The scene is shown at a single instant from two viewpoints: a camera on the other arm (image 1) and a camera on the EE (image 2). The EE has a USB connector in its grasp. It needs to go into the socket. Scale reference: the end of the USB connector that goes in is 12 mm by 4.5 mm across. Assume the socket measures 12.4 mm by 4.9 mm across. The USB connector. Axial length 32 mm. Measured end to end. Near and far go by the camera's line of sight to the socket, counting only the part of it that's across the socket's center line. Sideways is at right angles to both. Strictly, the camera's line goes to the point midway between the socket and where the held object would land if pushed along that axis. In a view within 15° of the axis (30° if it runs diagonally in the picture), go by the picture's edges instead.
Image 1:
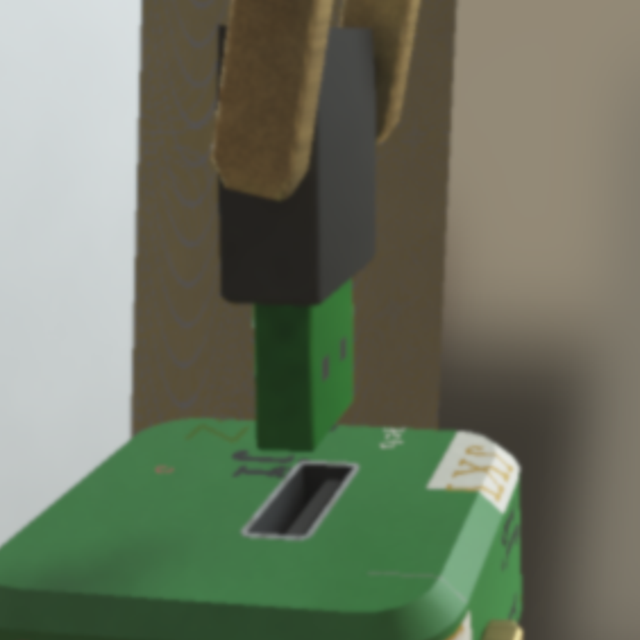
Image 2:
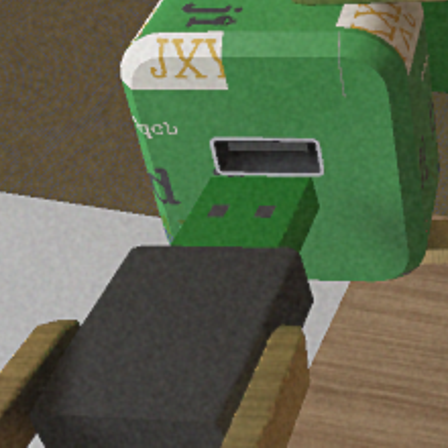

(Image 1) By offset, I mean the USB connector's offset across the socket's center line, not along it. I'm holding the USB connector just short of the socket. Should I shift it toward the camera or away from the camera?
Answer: I should shift it away from the camera.

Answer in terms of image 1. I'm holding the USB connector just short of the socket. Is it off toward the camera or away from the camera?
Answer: It's off toward the camera.

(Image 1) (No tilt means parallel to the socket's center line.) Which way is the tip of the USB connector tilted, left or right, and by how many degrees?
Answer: Left, 3 degrees

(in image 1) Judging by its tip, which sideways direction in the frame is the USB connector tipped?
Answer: Left

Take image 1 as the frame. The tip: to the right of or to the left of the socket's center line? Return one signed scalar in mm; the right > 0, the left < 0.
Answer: 0.7

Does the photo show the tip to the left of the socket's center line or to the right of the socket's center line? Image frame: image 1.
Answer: Right

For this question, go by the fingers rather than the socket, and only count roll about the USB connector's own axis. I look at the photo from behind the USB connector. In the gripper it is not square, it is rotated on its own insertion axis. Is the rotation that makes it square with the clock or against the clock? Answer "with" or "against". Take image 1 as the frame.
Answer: with

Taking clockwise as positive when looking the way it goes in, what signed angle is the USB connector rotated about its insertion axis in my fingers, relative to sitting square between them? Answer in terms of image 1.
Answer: -5°

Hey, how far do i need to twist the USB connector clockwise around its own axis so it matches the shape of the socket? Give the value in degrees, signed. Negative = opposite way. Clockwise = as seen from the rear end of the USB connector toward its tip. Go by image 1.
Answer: 5

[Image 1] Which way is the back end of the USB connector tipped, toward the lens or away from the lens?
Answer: Away from the lens

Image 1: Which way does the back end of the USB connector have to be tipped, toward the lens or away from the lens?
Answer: Toward the lens

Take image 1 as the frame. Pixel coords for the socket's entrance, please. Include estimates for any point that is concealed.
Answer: (303, 498)

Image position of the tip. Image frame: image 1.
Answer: (307, 425)

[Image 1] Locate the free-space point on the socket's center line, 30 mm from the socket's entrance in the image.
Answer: (279, 146)

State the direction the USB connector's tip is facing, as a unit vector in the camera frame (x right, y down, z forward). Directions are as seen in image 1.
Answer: [-0.03, 0.99, 0.16]

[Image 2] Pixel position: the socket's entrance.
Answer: (267, 156)

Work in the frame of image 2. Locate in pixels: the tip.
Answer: (265, 191)

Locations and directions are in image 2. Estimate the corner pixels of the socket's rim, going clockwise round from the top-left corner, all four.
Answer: (212, 140), (315, 141), (321, 173), (220, 172)

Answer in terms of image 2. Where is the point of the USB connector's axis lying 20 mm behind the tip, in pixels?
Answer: (190, 334)

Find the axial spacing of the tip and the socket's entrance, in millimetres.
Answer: 7.7

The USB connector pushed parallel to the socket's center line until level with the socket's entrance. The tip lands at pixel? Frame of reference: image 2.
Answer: (283, 145)

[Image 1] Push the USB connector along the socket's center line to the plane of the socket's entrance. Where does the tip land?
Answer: (313, 512)
